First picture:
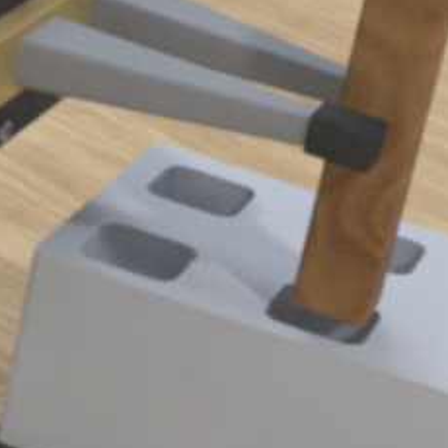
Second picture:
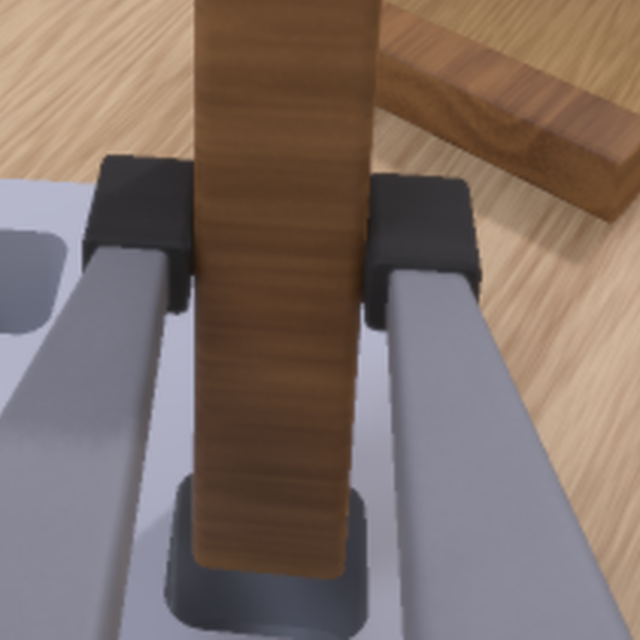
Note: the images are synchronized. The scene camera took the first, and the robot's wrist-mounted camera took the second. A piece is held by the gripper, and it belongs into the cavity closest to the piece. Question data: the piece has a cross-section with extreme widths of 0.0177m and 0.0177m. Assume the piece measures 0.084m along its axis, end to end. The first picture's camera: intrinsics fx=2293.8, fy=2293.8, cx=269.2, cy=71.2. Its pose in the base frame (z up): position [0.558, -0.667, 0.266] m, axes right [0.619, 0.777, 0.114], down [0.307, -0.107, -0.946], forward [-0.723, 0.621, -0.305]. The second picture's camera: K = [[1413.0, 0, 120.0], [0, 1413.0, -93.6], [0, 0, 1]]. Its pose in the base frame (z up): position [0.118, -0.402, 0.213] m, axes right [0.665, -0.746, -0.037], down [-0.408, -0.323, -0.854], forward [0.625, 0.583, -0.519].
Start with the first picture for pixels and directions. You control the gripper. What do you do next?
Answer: It's lined up and straight, so slide it straight in.
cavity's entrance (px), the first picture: [323, 313]
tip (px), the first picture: [334, 302]
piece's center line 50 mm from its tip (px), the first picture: [385, 100]
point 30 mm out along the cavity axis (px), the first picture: [353, 194]
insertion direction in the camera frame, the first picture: [-0.21, 0.92, 0.33]
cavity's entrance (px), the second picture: [267, 549]
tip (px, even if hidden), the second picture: [270, 515]
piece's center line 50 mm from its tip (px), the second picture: [281, 177]
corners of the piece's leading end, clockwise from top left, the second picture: [207, 456], [338, 467], [339, 580], [196, 566]
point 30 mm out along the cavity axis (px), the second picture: [273, 359]
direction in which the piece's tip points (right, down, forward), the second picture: [0.02, 0.90, 0.43]
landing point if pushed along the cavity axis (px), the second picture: [269, 535]
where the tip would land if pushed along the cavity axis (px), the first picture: [331, 316]
